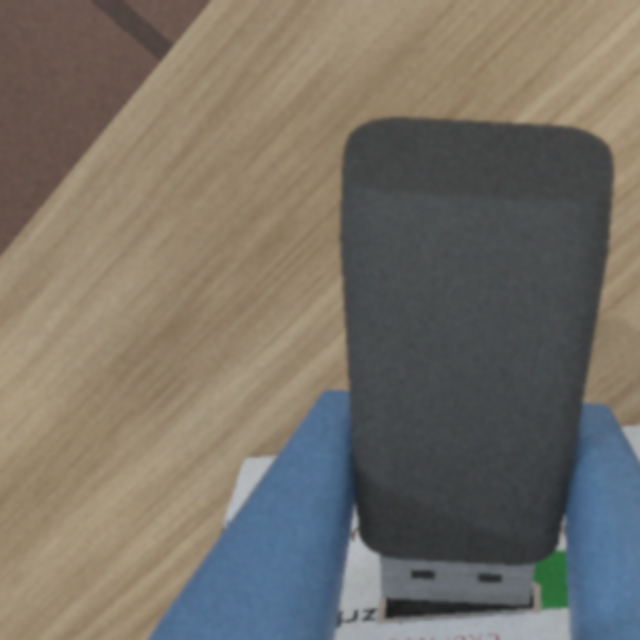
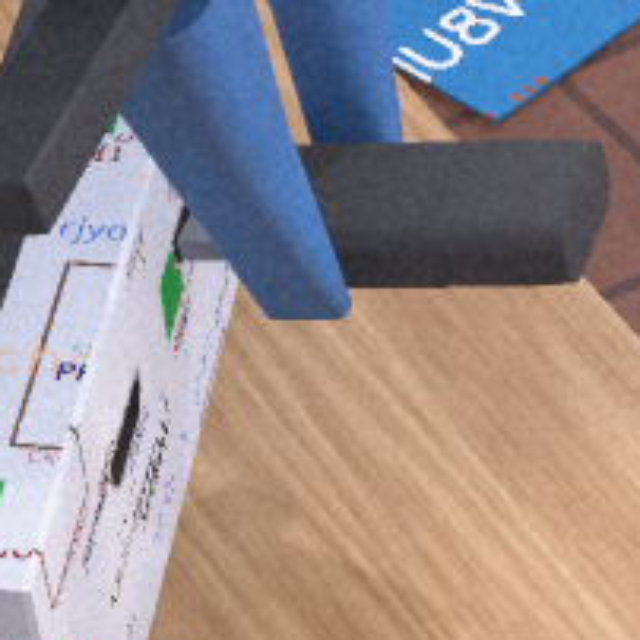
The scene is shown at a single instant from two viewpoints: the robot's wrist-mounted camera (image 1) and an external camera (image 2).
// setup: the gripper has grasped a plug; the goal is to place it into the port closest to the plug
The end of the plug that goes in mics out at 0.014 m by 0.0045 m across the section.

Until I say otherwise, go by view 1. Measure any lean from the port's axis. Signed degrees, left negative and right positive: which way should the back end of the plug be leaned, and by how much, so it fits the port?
-7°
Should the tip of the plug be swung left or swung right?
It should be swung right.
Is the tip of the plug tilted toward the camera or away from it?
away
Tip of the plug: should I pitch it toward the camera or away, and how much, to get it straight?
Toward, 14°
